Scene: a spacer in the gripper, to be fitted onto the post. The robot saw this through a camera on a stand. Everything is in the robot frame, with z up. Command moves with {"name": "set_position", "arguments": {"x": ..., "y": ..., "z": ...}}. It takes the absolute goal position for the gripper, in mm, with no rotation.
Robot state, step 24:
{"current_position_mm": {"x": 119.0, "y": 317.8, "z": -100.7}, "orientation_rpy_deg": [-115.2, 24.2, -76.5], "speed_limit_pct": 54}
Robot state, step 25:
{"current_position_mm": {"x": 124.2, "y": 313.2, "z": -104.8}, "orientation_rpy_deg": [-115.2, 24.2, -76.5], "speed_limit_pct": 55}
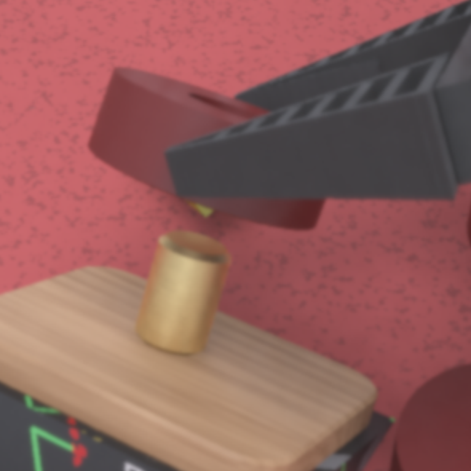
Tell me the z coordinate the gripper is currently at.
-104.8 mm
